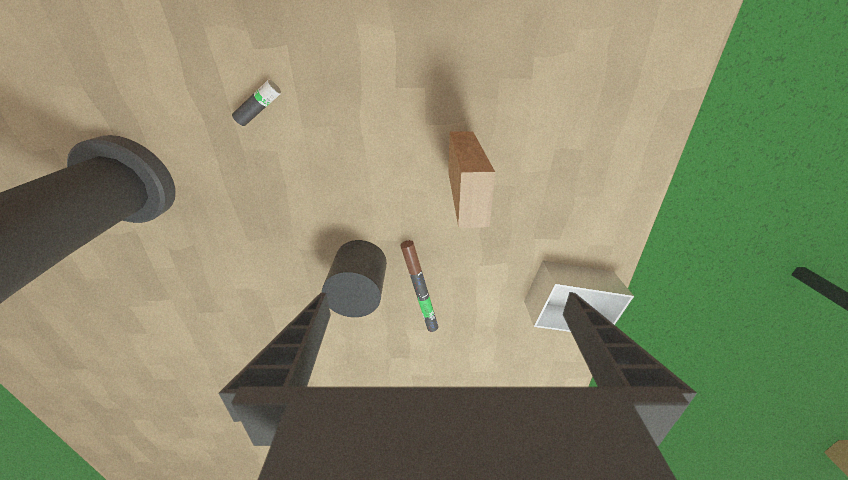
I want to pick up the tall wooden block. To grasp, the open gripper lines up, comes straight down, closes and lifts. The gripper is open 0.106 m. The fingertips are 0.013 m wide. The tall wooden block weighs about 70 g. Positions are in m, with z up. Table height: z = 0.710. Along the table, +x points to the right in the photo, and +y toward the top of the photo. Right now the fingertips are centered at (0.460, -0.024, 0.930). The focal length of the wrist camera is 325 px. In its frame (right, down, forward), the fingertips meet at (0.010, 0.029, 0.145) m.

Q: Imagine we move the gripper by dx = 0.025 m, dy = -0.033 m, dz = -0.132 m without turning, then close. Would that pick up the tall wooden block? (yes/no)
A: no

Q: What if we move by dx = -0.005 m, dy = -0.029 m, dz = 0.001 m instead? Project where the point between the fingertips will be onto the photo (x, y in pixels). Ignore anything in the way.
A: (433, 349)

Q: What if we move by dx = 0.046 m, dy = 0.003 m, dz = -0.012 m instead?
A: (542, 281)

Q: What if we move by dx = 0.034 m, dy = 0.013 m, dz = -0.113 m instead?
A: (485, 182)

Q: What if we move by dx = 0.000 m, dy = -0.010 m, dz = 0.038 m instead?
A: (452, 395)

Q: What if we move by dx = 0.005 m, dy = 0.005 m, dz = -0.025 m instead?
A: (454, 262)

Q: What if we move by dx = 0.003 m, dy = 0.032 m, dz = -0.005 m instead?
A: (457, 236)

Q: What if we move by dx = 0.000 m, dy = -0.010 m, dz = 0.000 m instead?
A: (446, 320)

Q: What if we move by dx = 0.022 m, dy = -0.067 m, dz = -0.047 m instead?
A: (471, 330)
